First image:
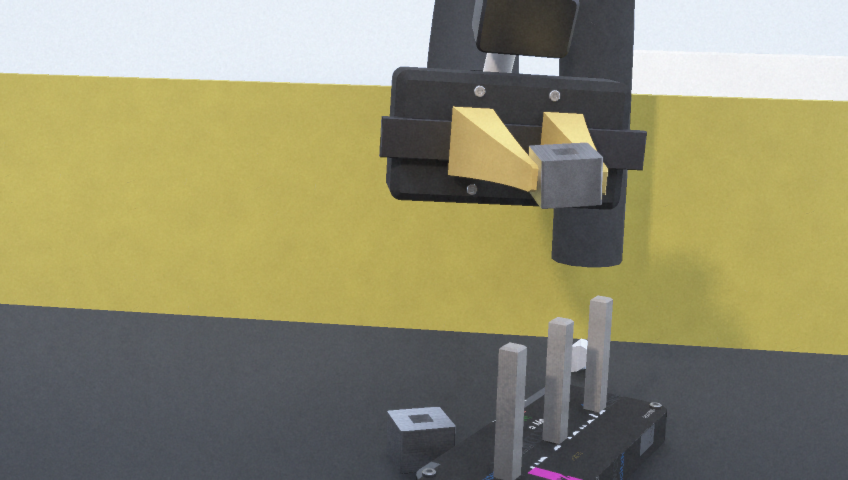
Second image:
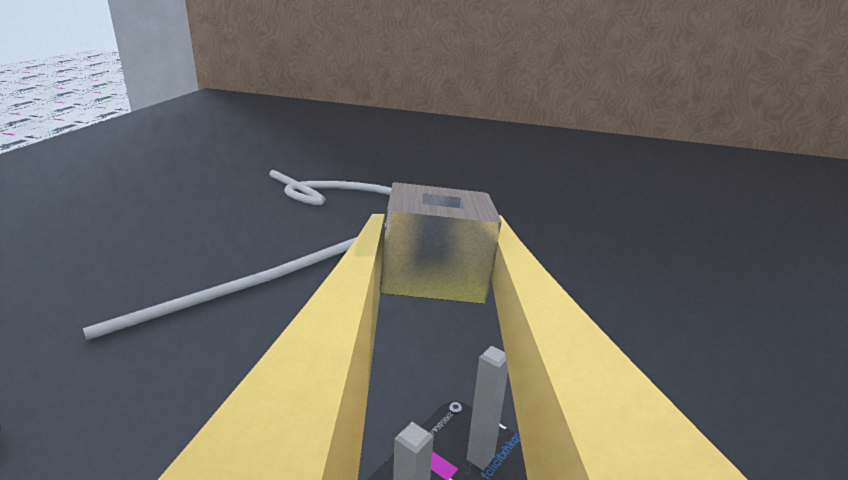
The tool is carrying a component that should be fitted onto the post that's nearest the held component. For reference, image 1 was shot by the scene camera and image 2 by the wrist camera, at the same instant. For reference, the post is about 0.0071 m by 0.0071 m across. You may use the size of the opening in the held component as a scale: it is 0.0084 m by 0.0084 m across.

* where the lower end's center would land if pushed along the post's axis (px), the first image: (557, 321)
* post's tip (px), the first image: (561, 319)
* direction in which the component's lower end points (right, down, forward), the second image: [-0.12, 0.94, 0.32]
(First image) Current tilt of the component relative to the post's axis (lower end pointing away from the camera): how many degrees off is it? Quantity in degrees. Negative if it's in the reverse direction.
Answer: 9
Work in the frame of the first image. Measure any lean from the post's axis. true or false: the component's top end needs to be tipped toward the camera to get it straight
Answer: false
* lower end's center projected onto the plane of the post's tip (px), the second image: (422, 427)
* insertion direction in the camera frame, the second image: [-0.05, 0.89, 0.45]
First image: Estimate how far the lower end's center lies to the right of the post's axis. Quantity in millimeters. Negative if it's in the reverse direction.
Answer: -1.4
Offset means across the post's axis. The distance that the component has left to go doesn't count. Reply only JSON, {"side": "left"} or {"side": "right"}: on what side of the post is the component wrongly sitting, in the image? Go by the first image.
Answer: {"side": "left"}
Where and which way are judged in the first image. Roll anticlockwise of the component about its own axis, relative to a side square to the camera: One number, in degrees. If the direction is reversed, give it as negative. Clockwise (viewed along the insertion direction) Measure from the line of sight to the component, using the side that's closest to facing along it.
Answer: 14
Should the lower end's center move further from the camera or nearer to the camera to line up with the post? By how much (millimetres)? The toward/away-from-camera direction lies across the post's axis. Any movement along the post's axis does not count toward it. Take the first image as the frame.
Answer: further, 2.9 mm
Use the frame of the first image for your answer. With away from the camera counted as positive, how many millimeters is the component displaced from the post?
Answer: -2.9 mm
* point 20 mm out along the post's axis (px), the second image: (417, 375)
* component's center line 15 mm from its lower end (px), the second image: (441, 211)
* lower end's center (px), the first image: (564, 198)
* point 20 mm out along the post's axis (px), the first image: (564, 267)
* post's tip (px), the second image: (414, 434)
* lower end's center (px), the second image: (432, 276)
